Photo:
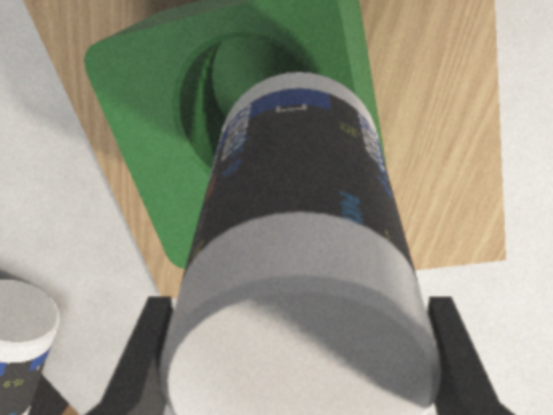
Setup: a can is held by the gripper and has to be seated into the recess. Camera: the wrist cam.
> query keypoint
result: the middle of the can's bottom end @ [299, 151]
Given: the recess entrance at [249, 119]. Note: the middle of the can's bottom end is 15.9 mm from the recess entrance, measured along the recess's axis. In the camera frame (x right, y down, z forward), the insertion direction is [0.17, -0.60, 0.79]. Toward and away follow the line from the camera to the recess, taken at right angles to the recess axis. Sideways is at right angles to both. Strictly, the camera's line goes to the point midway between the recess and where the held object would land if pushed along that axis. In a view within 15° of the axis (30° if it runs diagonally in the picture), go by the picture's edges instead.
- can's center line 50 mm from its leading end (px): [299, 226]
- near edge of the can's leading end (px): [338, 88]
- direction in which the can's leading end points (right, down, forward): [0.00, -0.63, 0.77]
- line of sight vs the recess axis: 23°
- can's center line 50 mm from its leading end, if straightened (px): [268, 219]
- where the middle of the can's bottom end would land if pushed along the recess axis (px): [306, 135]
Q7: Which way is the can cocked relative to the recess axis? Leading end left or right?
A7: left
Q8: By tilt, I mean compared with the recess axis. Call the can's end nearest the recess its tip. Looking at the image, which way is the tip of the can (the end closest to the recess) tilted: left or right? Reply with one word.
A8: left
